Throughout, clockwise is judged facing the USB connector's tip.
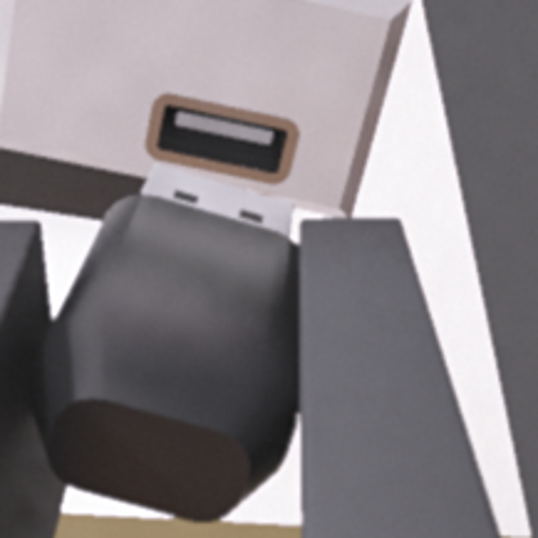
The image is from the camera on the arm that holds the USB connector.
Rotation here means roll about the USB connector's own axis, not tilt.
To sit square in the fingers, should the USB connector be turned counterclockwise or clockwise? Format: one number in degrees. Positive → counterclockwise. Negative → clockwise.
-17
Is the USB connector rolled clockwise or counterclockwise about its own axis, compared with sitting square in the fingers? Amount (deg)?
counterclockwise, 17 degrees
